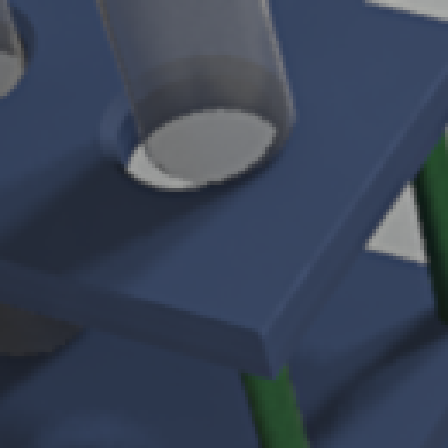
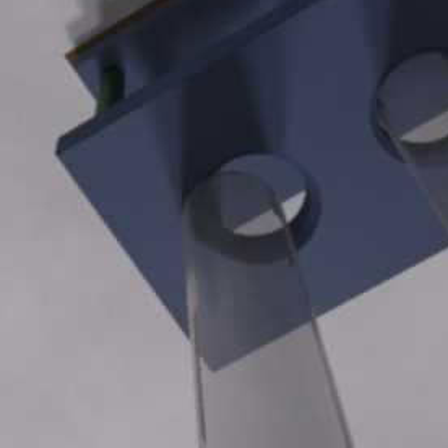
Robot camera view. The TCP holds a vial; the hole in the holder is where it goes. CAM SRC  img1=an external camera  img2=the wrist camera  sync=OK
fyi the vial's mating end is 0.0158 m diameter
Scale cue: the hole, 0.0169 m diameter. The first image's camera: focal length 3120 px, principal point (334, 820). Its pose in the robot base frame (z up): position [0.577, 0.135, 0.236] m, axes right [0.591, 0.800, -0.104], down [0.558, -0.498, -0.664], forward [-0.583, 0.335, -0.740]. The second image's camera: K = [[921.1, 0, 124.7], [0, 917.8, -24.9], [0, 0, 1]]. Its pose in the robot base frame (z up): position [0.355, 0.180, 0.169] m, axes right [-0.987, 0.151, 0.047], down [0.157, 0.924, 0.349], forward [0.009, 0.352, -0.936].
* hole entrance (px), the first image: (193, 119)
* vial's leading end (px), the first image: (220, 133)
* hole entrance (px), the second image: (257, 208)
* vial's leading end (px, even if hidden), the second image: (232, 215)
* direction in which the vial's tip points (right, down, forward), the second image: [0.03, -0.22, 0.97]
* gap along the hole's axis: 0.3 mm
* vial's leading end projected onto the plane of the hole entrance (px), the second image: (232, 214)
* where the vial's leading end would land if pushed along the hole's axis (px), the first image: (220, 135)
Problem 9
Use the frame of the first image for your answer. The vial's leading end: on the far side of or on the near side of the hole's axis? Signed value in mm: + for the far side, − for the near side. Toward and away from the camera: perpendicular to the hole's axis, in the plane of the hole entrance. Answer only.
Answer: -3.4
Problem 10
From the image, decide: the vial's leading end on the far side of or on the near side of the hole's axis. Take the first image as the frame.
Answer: near side
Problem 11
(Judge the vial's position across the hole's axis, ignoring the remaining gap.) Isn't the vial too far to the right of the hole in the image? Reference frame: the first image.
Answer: Yes
